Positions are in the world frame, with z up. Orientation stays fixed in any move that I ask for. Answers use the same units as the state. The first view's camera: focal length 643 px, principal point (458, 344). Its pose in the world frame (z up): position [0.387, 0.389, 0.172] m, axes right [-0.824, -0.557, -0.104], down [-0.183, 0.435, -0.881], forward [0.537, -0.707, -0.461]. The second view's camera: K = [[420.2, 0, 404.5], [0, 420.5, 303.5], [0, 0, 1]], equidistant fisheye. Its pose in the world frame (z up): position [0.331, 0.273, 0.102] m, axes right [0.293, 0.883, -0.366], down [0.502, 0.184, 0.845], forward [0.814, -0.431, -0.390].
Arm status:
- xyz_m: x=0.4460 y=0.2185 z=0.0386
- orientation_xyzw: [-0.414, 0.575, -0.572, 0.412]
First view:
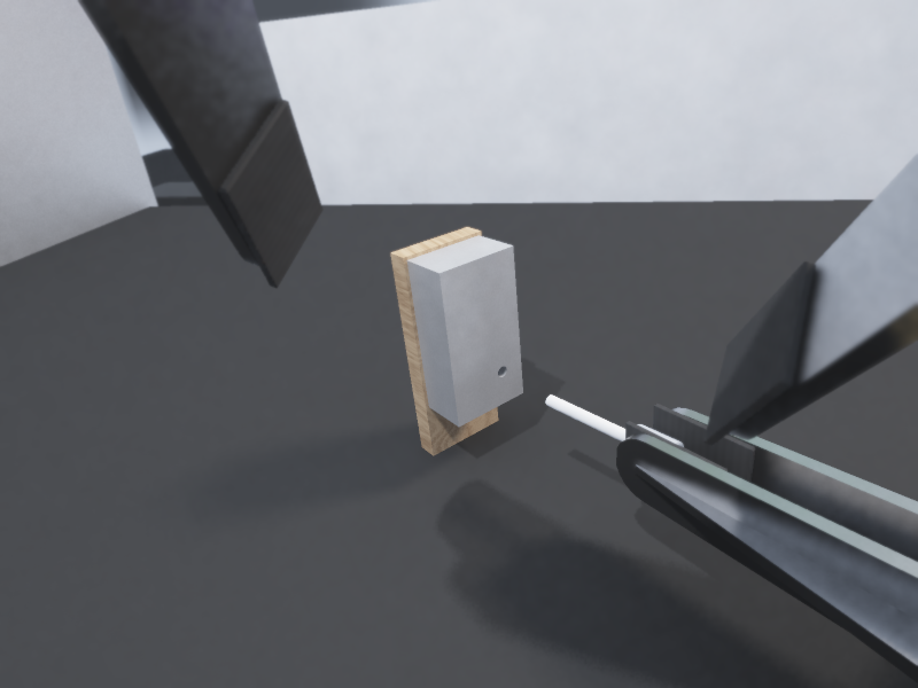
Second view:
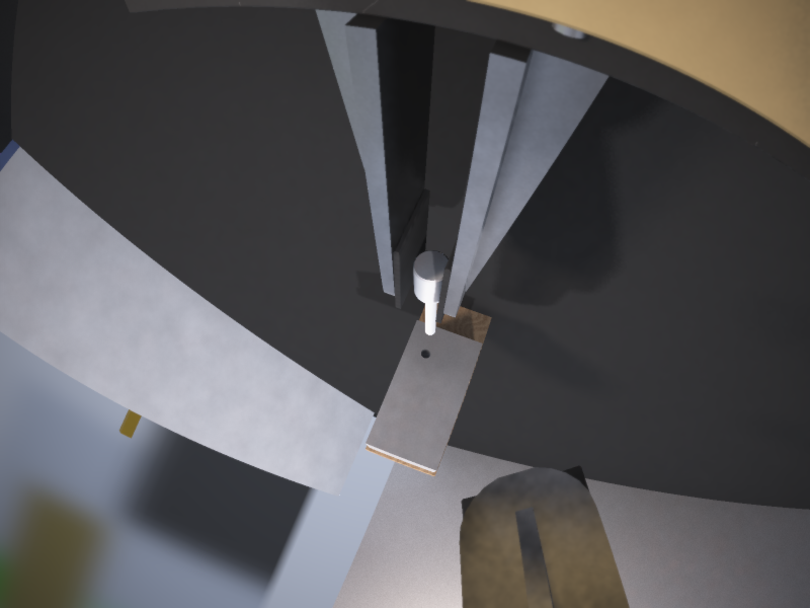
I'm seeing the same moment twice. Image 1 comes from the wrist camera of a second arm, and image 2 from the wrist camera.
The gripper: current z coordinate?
0.0386 m
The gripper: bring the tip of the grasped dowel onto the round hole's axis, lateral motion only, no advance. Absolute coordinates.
x=0.4460 y=0.2185 z=0.0404
